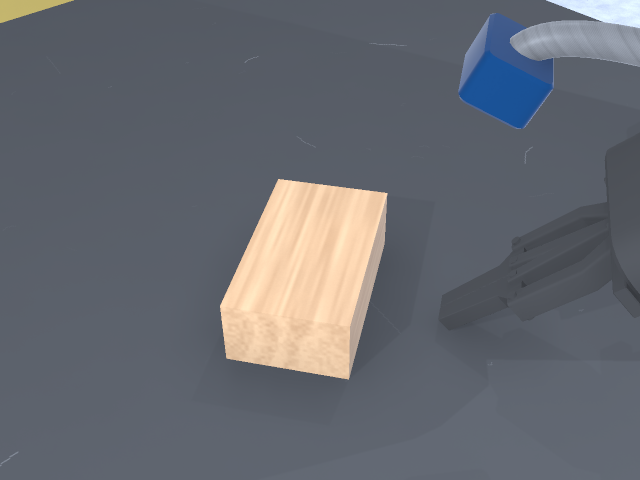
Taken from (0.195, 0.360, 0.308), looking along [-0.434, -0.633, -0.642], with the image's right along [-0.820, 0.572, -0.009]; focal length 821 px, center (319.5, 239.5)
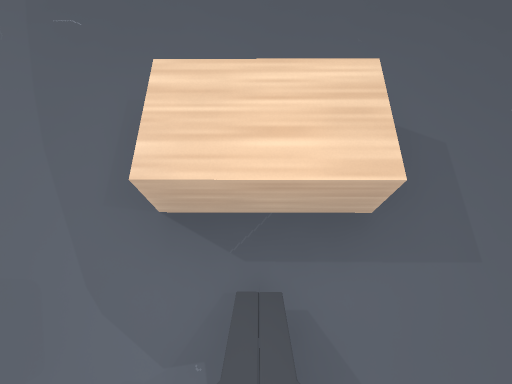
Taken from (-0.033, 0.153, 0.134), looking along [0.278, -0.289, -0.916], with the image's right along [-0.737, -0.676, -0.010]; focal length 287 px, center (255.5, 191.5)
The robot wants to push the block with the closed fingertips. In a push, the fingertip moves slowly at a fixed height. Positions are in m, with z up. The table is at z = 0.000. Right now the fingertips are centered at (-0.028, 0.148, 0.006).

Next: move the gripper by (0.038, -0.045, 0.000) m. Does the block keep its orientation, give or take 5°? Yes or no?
Yes

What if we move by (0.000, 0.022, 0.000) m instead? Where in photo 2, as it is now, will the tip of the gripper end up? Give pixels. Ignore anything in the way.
(222, 343)

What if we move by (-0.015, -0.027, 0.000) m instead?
(327, 275)
